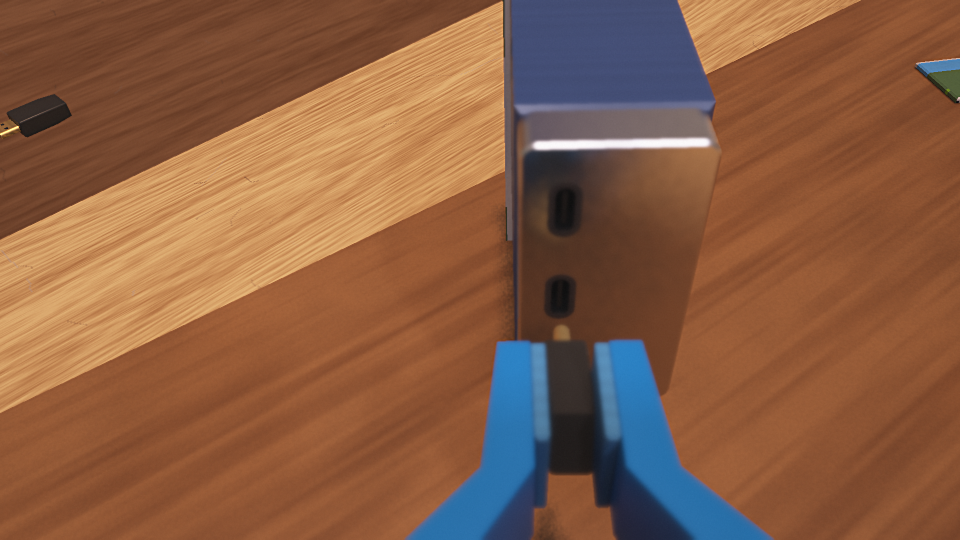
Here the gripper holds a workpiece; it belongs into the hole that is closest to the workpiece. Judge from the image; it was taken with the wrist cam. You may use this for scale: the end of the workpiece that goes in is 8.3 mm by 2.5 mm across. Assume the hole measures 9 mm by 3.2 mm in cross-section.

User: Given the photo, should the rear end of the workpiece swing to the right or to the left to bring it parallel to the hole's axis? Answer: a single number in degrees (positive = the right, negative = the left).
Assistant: -1.1
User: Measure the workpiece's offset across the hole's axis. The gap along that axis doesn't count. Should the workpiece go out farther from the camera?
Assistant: Yes
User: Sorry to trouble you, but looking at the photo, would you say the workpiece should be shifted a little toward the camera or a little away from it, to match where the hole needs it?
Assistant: away
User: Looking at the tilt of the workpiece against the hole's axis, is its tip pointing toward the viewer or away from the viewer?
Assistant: Away
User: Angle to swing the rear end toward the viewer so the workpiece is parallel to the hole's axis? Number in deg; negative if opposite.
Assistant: -18.1
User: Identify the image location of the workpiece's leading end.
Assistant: [560, 346]
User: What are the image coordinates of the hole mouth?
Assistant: [559, 297]
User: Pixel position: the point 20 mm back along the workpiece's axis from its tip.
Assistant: [569, 422]
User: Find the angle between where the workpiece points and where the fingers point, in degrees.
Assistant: 18.1°
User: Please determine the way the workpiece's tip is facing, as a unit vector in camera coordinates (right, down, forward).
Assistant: [0.04, -0.44, 0.90]
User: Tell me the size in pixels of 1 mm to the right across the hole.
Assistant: 5.7
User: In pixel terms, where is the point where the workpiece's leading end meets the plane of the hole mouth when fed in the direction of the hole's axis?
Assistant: [556, 289]
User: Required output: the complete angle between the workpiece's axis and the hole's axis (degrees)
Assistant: 18.1°
